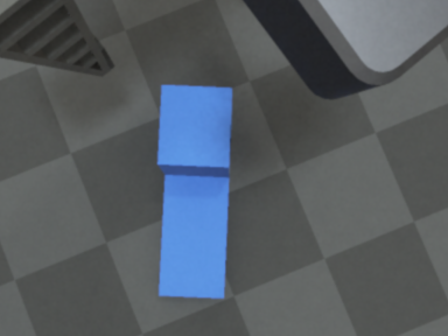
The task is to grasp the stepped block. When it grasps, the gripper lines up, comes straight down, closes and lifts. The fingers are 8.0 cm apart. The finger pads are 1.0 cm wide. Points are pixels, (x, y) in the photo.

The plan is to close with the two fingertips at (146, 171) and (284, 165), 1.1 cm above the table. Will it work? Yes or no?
Yes
